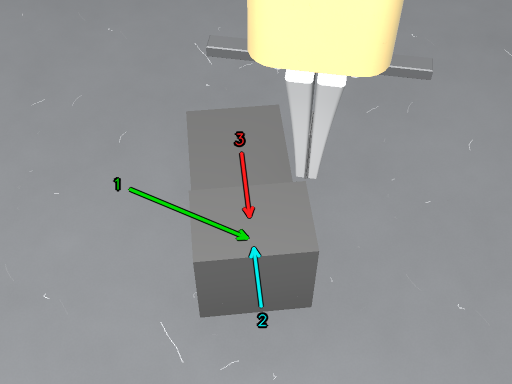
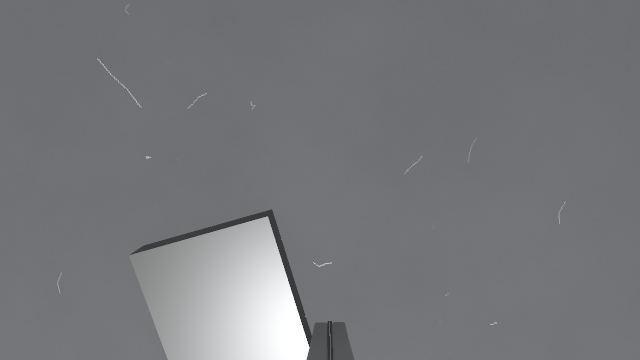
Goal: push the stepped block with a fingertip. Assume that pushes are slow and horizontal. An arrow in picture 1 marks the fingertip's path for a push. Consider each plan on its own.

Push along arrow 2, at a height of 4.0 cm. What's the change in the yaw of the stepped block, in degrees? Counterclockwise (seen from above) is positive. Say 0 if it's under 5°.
0

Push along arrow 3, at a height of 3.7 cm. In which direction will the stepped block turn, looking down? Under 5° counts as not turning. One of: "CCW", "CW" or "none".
none
